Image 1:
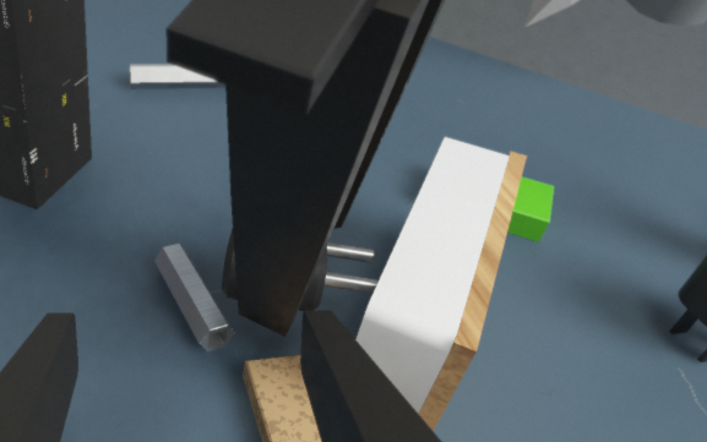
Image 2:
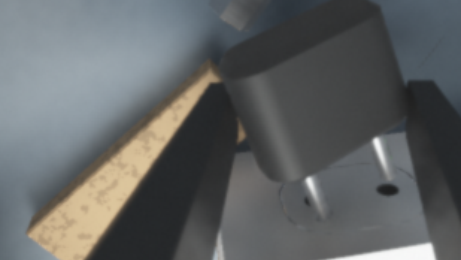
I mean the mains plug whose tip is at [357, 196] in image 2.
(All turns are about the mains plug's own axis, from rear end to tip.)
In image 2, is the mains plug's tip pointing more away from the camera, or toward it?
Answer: Away
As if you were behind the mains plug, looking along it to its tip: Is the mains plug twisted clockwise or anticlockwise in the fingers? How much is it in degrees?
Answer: 26.6° anticlockwise
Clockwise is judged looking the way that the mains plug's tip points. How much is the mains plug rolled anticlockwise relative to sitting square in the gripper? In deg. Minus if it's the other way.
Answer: +26.6
